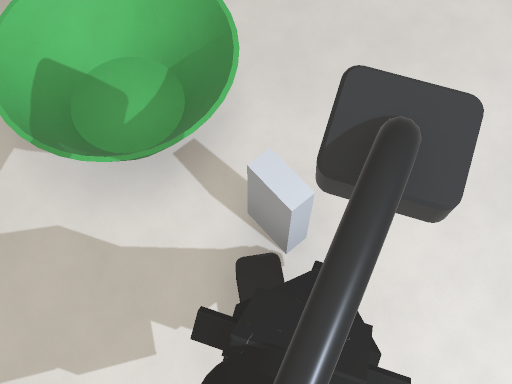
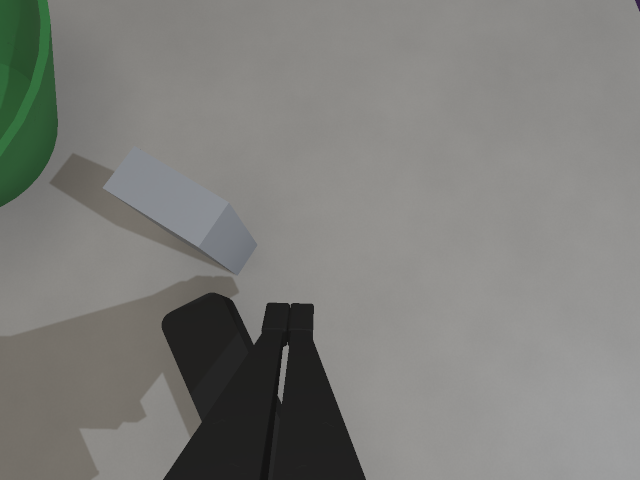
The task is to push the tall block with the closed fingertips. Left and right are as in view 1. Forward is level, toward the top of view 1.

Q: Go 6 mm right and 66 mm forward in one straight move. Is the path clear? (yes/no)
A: no
